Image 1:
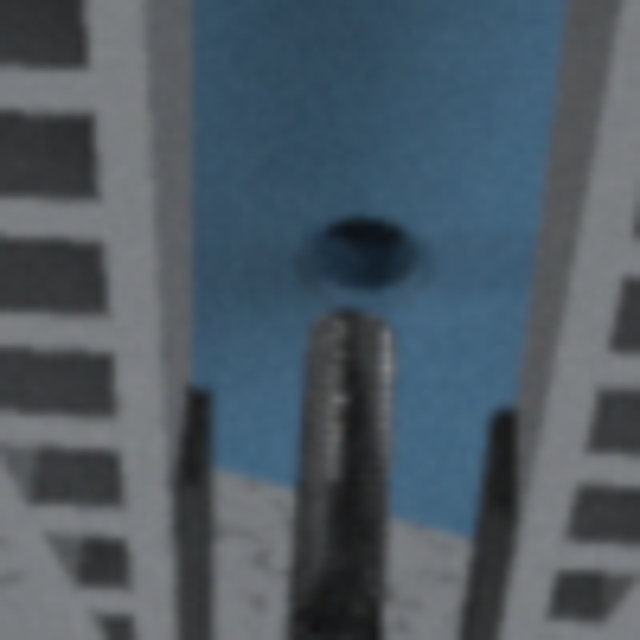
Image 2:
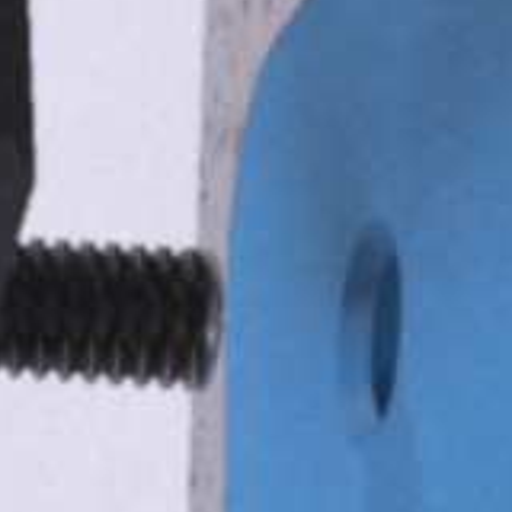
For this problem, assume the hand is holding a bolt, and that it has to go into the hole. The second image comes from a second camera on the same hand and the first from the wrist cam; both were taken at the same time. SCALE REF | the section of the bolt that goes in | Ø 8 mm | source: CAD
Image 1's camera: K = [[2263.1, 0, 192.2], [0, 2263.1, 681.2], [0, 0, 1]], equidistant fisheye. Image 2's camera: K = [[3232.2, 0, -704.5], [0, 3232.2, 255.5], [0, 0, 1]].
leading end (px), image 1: (351, 336)
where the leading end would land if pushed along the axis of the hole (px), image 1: (356, 271)
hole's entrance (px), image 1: (364, 265)
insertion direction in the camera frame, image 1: [0.09, -0.82, 0.57]
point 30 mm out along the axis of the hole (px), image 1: (347, 525)
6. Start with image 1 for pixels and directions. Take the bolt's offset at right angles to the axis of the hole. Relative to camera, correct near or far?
Near
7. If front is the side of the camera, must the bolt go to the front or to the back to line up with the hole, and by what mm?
To the front, 1 mm.
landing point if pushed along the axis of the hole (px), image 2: (362, 332)
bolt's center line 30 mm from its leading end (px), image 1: (335, 611)
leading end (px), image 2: (207, 320)
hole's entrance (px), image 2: (367, 334)
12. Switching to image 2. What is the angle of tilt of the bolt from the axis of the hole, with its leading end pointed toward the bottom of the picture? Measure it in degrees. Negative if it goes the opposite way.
0
